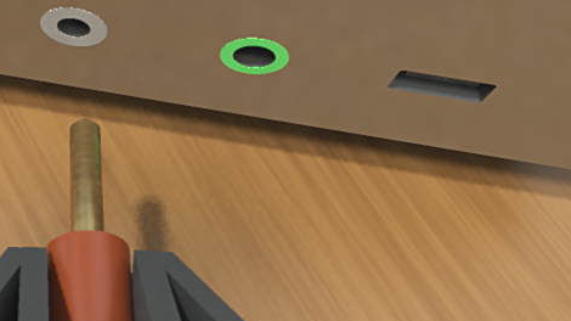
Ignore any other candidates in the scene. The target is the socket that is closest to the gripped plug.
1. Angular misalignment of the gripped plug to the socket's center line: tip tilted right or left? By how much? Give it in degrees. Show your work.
Tip at (84, 125)
20 mm back along its center line: (88, 267)
If it were straight, that would be at (59, 277)
The difference has a component of 26.1 px right
At about 8.69 px/mm, that's 26.1 / 8.69 = 3.0 mm
Its tail end leans asin(3.0 / 20) = 9° that way, so its tip points left
Final answer: 9° left
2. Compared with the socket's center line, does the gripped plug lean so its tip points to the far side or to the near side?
far side
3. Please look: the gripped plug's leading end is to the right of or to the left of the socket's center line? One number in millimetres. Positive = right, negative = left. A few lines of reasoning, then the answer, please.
Tip at (84, 125), socket at (73, 27)
Gap along the axis ≈ 14.5 mm
Pushed straight in, it lands at (100, 32)
Its miss has a component of 27.4 px right
Scale that way ≈ 7.23 px/mm
Offset = 27.4 / 7.23 = 3.8 mm
Final answer: +3.8
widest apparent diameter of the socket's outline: 34 px
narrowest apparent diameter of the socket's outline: 18 px
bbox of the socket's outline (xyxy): [56, 17, 90, 36]
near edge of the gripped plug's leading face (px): (85, 119)
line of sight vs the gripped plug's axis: 53°
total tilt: 14°
